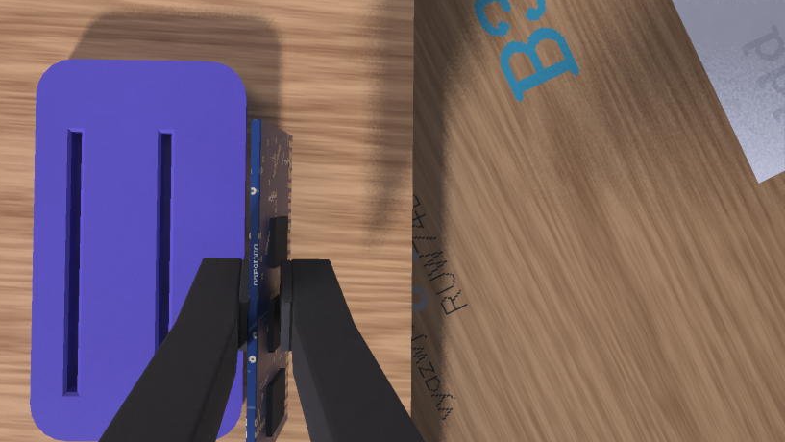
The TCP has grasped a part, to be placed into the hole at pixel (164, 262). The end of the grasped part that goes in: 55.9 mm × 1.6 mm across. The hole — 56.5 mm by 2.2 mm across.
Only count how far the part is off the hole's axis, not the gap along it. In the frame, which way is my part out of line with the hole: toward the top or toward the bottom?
bottom

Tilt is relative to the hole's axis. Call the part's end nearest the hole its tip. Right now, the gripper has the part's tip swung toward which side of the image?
Right

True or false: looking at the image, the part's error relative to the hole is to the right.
True

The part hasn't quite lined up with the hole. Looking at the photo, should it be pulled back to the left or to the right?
It should be pulled back to the left.

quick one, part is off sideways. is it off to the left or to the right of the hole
to the right
